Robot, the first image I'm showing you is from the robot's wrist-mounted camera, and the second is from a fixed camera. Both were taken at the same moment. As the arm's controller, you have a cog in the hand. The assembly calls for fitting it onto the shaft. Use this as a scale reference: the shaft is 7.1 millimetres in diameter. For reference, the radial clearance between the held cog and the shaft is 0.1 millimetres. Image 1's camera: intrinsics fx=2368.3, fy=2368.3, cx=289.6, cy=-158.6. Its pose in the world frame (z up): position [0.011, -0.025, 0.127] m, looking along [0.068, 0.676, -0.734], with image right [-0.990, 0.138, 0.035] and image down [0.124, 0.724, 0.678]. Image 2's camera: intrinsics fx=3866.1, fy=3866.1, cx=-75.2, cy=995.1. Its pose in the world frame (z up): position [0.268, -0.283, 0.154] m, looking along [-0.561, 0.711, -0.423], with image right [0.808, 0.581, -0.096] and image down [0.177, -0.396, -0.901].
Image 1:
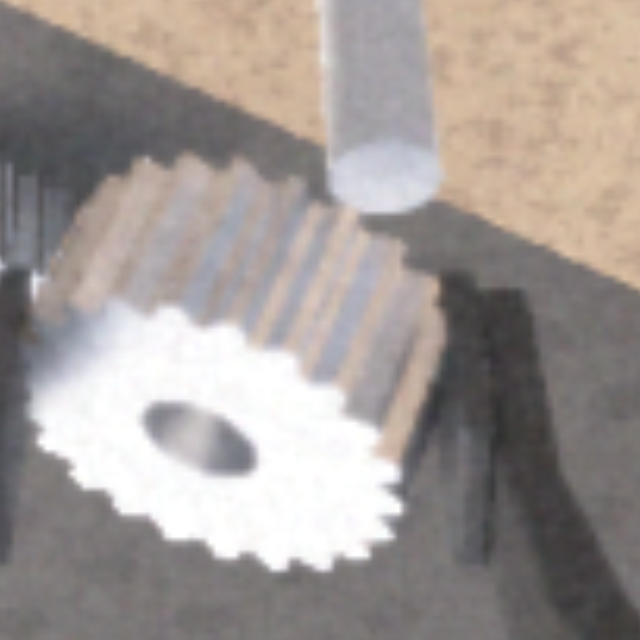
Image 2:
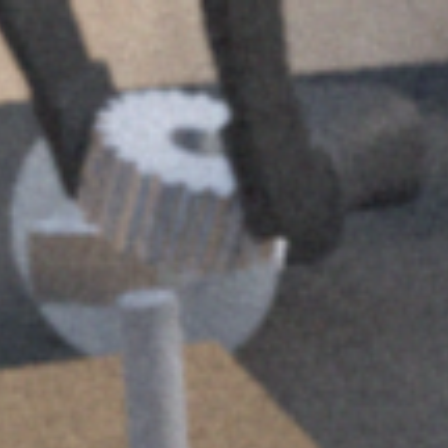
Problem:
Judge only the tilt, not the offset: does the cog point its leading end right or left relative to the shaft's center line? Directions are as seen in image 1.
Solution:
right

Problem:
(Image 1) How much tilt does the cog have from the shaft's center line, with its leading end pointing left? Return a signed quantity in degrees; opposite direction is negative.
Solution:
-22.3

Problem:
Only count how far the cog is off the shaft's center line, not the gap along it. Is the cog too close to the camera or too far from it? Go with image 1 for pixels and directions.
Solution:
Too close

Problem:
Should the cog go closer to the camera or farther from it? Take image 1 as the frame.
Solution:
Farther
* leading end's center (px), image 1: [266, 294]
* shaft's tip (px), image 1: [385, 178]
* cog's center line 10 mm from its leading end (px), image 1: [202, 432]
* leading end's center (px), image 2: [177, 222]
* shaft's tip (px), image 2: [147, 297]
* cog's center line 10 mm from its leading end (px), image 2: [197, 145]
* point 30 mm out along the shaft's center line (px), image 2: [128, 43]
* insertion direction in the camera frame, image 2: [0.10, 0.90, 0.42]
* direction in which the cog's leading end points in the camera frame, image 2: [-0.19, 0.75, 0.63]
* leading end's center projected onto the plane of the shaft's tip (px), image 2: [183, 310]
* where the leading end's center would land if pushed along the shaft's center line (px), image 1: [261, 156]
